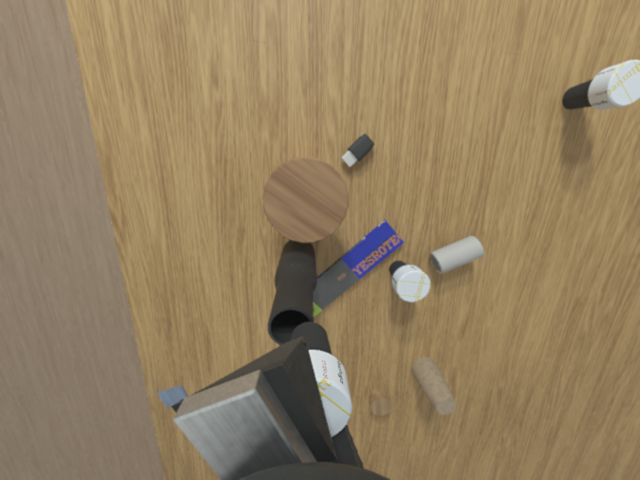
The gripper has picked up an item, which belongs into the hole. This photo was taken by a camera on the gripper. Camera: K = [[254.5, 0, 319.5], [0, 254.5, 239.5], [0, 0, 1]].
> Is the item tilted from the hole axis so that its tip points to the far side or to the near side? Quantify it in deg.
0.0°
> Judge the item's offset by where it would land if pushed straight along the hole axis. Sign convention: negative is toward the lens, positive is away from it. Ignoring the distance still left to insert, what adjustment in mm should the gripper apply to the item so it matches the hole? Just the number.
-1.2
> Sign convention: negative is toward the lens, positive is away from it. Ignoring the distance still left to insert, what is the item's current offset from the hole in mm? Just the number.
1.2
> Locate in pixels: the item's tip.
(309,337)
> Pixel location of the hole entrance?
(290,327)
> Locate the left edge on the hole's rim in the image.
(270,327)
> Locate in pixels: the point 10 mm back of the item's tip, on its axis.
(309,349)
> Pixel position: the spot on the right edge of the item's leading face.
(327,337)
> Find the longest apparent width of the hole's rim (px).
41
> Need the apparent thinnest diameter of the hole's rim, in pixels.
35
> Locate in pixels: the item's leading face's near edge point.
(310,322)
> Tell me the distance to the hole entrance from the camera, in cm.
15.8 cm
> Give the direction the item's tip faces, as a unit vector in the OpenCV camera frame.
[-0.05, -0.28, 0.96]
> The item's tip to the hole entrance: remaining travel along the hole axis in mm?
6.9 mm
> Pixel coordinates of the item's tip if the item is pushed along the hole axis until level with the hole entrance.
(309,330)
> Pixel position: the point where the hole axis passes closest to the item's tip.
(290,335)
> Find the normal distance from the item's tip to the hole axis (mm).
11.1
